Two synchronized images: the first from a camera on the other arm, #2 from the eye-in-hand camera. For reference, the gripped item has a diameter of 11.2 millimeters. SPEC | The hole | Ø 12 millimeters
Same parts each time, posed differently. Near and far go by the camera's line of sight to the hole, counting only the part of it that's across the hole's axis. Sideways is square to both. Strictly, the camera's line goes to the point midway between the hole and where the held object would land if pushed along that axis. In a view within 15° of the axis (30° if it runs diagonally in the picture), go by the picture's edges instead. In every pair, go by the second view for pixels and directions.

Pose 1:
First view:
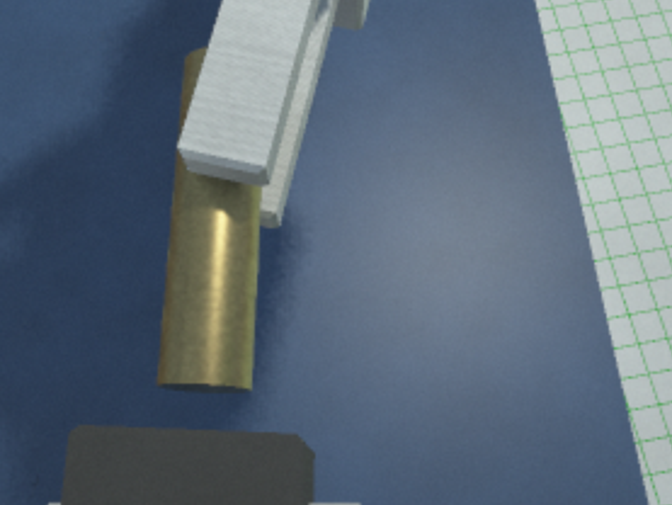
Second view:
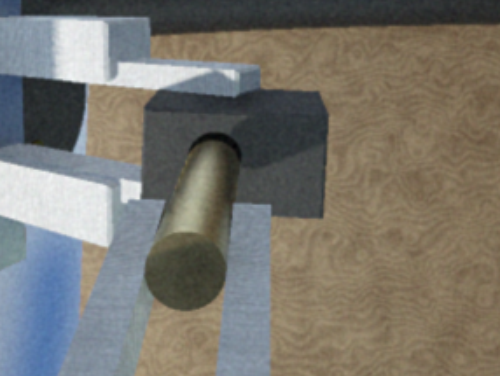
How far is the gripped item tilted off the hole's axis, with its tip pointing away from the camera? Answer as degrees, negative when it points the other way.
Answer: 0

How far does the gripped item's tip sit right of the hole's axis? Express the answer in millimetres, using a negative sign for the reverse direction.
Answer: 0.0

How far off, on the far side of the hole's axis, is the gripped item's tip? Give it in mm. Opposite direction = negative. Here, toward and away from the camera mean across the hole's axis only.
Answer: 0.0
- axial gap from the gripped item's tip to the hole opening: 5.4 mm

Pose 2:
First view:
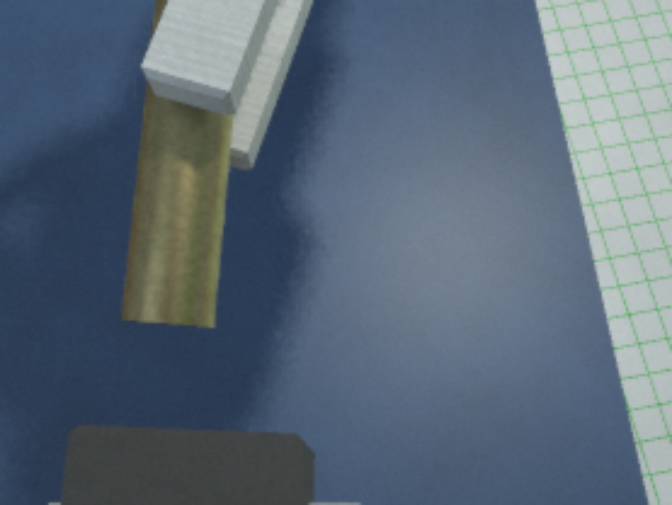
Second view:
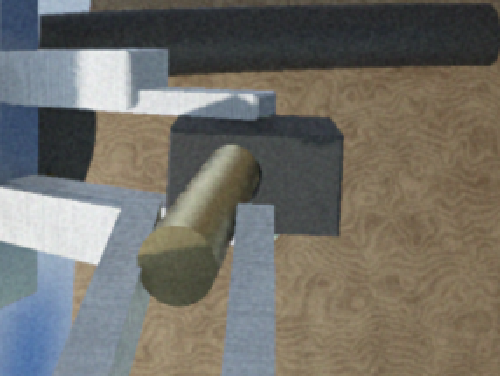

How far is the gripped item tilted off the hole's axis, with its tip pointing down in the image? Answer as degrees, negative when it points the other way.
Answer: -2

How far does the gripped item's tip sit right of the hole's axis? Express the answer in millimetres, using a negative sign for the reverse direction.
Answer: -0.6

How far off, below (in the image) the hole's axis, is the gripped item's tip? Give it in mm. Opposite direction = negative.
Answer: -4.9
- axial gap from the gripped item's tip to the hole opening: 12.8 mm

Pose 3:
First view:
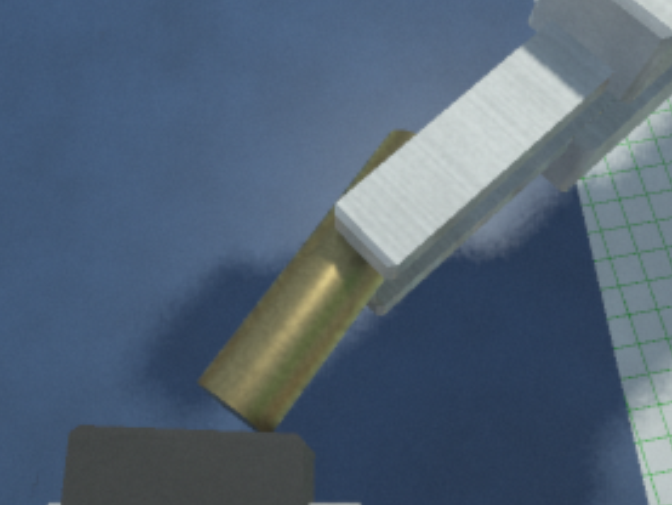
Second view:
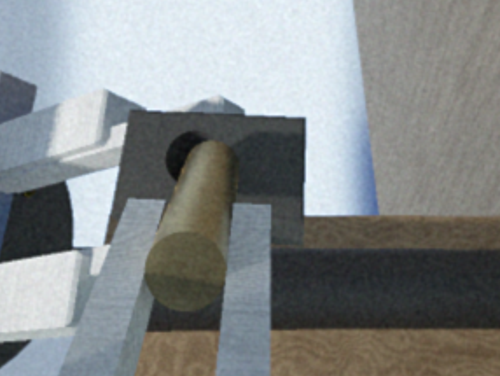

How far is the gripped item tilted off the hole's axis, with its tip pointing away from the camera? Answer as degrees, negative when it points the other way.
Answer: 32

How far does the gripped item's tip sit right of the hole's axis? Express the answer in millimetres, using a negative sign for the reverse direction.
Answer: 2.9

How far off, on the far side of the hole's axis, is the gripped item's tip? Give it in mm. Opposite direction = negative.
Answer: -5.0
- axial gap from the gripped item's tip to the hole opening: 3.3 mm

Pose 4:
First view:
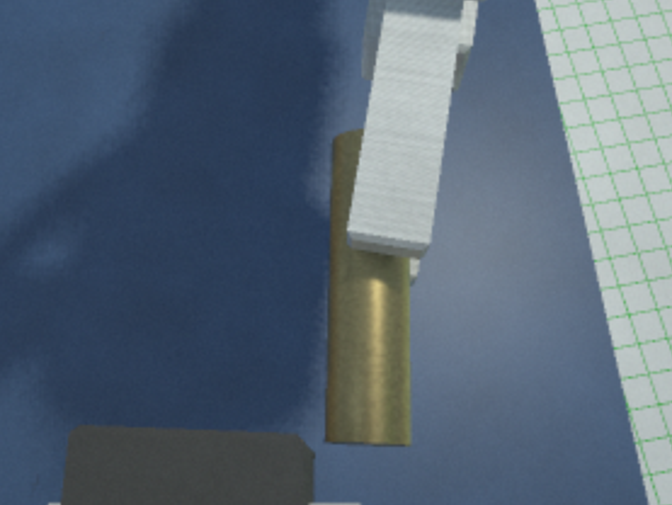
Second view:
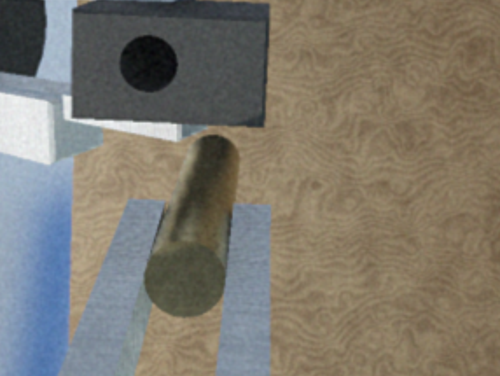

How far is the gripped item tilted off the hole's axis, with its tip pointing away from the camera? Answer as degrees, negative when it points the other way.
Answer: 0

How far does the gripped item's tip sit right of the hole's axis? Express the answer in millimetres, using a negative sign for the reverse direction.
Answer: 20.4

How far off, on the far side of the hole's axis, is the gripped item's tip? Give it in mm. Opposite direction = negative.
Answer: 12.8
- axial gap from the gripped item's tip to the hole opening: 0.3 mm

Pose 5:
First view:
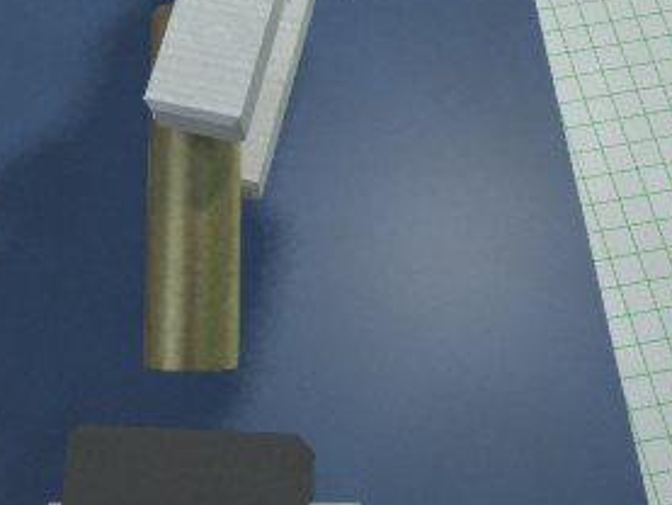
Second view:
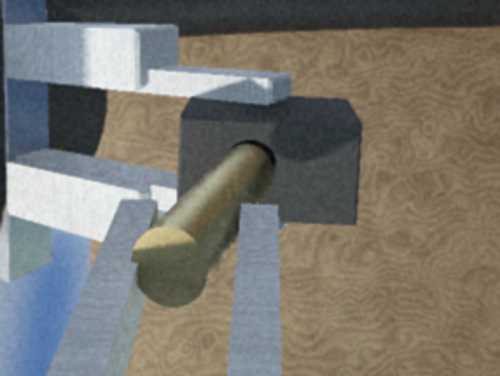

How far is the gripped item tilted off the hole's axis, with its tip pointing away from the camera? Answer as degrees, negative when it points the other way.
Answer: 0

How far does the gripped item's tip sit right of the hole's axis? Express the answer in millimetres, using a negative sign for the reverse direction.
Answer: -0.6

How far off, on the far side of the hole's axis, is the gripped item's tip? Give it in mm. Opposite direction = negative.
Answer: -1.7
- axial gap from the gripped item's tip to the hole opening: 8.0 mm
